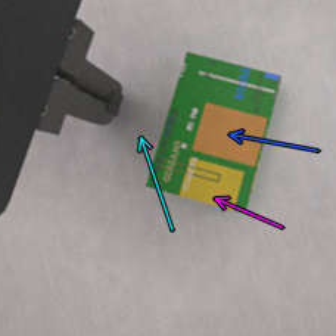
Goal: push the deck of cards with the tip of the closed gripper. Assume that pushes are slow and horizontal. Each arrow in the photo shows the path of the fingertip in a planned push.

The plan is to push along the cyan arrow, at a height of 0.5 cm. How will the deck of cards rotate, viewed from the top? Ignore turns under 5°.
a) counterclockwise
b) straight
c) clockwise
c
